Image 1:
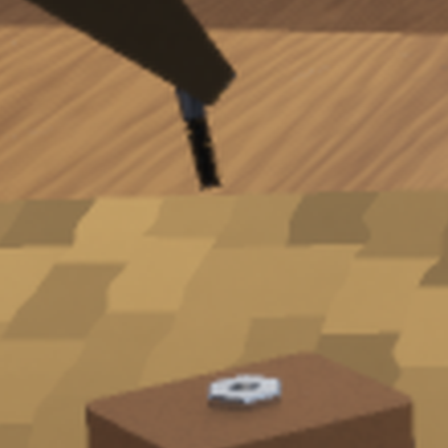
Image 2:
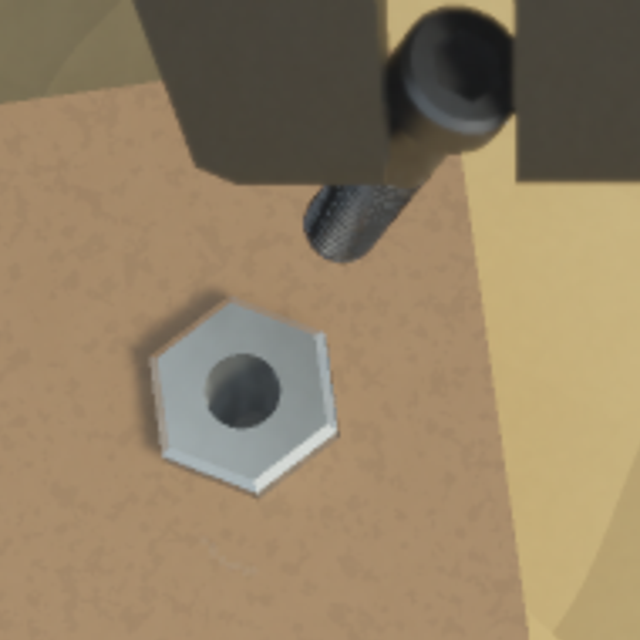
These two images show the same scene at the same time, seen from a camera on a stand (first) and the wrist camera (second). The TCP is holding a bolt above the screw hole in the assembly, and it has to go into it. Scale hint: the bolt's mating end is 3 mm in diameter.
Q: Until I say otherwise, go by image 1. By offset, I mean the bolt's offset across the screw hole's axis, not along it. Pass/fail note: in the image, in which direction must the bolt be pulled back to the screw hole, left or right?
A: Right
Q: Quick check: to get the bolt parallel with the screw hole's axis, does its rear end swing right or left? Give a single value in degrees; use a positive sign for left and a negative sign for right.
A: -10
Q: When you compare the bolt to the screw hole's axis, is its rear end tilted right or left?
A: Left
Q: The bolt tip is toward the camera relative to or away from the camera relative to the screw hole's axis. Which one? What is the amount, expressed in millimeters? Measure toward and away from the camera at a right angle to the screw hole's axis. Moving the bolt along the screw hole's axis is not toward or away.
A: Away, 5.3 mm
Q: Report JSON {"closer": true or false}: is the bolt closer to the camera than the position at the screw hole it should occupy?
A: {"closer": false}
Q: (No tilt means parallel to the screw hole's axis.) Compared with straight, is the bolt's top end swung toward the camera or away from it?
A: The top end is swung away from the camera.
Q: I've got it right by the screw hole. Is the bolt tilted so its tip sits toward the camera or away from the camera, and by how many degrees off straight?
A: Tip toward the camera, 18°
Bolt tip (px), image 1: (211, 187)
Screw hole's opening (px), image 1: (244, 386)
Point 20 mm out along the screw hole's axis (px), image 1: (233, 214)
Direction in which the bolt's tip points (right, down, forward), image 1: [0.24, 0.97, -0.09]
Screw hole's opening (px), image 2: (242, 391)
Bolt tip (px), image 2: (338, 228)
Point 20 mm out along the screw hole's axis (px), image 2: (194, 252)
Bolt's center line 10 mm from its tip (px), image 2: (415, 130)
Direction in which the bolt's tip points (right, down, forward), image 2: [-0.32, 0.14, 0.94]
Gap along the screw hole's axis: 21.8 mm
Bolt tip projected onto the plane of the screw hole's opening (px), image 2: (370, 383)
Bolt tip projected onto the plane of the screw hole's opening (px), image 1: (223, 373)
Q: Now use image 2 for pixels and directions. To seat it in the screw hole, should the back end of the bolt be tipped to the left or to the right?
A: left
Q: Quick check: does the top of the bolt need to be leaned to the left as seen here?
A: Yes.
